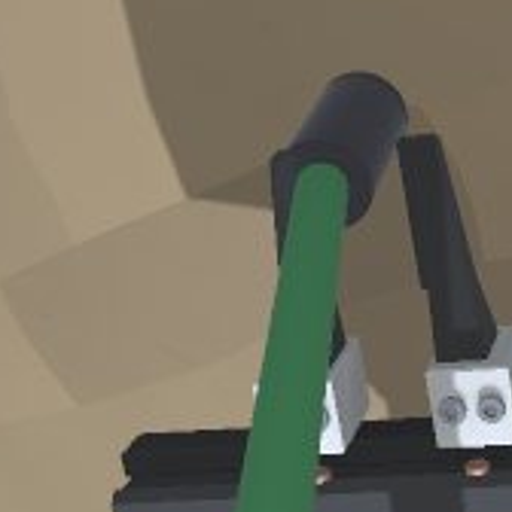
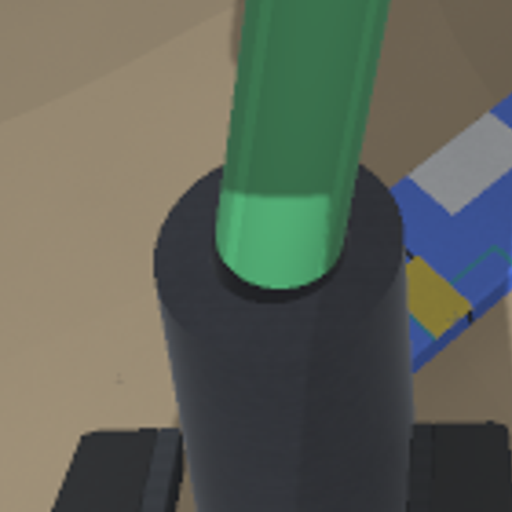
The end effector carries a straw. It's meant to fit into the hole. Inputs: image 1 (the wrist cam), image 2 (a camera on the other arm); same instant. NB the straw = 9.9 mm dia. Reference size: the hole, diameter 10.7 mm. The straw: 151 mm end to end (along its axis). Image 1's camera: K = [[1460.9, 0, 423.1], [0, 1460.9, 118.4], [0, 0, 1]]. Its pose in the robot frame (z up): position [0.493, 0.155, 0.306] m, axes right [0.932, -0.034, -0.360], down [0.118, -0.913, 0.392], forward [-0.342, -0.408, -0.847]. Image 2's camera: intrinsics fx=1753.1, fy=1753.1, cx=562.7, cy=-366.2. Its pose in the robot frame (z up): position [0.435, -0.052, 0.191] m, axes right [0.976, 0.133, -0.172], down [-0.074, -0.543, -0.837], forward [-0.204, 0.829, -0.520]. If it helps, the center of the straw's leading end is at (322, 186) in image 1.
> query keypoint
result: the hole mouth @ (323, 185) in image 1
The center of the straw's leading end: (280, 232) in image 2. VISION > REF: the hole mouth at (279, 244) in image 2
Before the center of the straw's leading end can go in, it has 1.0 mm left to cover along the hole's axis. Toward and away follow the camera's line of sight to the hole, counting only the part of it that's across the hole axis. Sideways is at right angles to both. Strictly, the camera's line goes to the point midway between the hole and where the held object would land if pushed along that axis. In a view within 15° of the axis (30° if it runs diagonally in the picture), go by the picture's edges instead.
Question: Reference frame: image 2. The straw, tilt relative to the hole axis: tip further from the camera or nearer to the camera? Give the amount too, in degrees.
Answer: Further, 3.5°

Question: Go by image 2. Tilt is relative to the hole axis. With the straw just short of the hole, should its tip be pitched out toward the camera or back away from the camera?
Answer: Out toward the camera

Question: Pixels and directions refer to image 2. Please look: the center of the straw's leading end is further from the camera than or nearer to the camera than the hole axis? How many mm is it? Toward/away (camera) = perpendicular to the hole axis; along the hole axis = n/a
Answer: Further, 0.3 mm

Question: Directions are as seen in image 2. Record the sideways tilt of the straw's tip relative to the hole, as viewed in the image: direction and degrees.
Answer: Left, 9.8°
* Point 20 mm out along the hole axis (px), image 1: (295, 235)
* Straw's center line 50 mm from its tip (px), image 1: (301, 327)
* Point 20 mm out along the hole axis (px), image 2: (258, 62)
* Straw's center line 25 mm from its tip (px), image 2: (317, 7)
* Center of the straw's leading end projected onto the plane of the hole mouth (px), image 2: (281, 241)
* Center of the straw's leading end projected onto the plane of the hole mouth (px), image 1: (323, 183)

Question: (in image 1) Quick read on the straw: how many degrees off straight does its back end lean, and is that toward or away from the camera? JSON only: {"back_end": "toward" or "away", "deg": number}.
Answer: {"back_end": "toward", "deg": 5.3}

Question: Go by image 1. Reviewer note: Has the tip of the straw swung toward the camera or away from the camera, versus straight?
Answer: The tip has swung 5.3° away from the camera.

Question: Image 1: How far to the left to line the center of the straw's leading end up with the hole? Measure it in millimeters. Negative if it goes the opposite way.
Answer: -0.1
